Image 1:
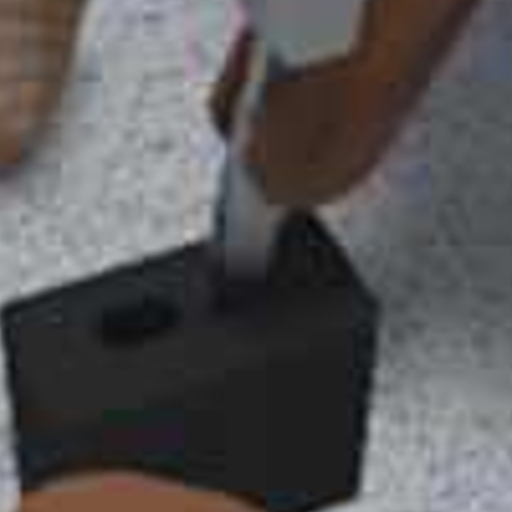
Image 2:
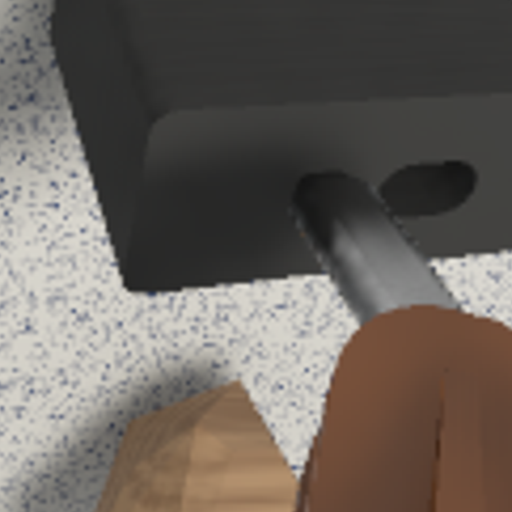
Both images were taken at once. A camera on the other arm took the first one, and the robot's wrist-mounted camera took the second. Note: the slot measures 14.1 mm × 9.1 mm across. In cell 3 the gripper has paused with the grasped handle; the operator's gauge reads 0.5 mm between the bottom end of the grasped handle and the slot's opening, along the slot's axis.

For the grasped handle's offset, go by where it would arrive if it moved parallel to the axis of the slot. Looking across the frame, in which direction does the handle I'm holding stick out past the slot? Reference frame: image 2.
To the left.
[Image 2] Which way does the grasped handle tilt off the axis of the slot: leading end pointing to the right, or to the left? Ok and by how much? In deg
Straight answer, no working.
5.4 degrees left
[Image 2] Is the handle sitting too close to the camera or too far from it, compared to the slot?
Too close
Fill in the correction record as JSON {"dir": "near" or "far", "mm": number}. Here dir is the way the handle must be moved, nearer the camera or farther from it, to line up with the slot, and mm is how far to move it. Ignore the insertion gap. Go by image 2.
{"dir": "far", "mm": 10.7}
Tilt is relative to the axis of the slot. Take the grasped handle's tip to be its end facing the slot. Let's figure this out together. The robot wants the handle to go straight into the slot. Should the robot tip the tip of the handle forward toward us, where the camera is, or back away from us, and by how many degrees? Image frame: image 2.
Forward toward us, 8.8 degrees.
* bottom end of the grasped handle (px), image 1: [232, 304]
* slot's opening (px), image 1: [138, 322]
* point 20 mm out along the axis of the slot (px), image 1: [135, 235]
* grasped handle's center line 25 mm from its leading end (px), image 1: [247, 214]
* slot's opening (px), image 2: [427, 190]
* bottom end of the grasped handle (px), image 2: [321, 184]
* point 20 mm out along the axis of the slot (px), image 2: [493, 306]
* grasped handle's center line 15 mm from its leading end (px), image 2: [369, 255]
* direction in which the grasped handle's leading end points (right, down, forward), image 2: [-0.43, -0.40, 0.81]
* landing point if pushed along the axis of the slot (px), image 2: [320, 182]
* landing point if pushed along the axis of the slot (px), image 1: [232, 306]
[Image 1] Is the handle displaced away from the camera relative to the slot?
Yes
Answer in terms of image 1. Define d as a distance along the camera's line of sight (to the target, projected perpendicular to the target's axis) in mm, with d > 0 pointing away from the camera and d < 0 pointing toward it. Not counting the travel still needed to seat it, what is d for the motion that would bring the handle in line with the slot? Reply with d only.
-3.3
